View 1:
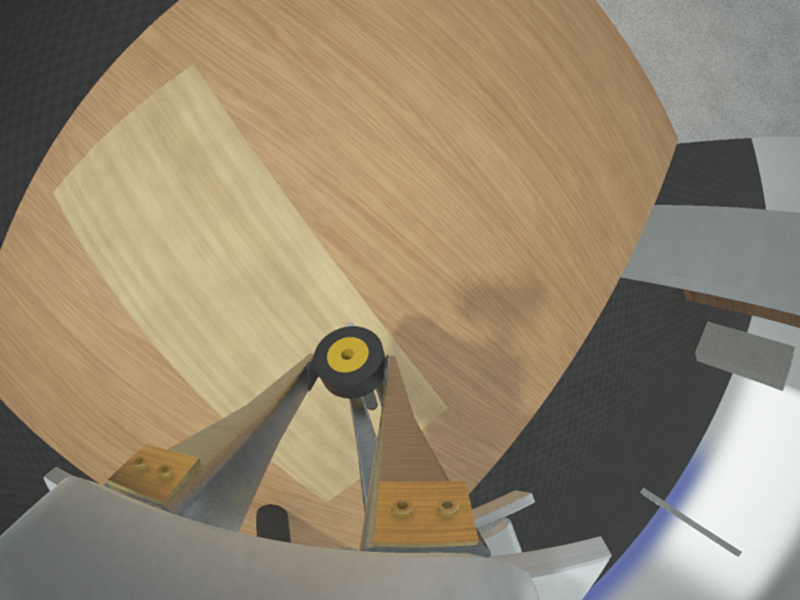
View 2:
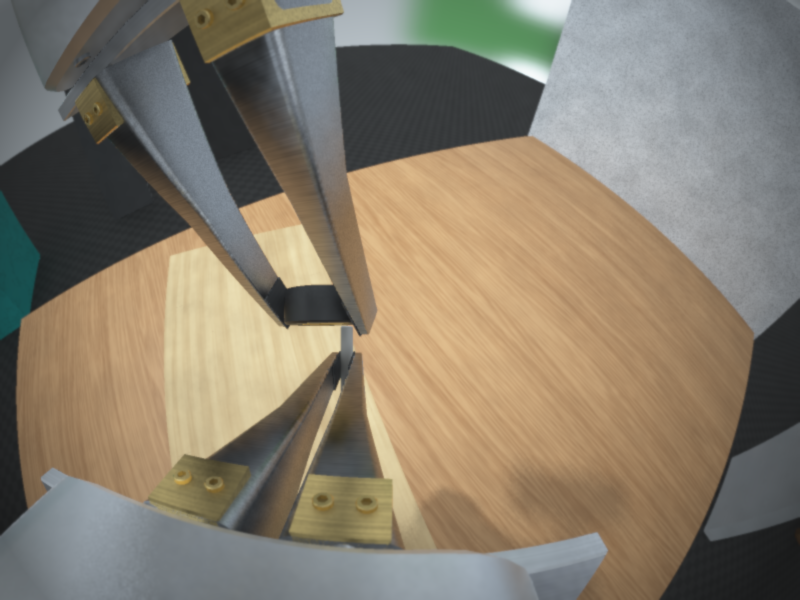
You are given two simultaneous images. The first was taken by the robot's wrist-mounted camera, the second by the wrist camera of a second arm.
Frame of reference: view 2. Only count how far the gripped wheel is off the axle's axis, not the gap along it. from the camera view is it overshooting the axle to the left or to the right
to the left
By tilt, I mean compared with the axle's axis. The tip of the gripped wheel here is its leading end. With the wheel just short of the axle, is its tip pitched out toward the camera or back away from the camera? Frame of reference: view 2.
Out toward the camera
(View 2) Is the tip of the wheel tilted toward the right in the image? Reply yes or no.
yes
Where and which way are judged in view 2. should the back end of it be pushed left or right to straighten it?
right
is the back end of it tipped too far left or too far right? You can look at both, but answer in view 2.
left
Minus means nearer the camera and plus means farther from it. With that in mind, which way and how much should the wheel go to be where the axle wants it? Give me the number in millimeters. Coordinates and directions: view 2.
+26.3 mm
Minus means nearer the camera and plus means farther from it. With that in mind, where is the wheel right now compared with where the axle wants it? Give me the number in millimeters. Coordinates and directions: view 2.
-26.3 mm
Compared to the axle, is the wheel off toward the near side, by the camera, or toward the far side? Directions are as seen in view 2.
Toward the near side, 26.3 mm.
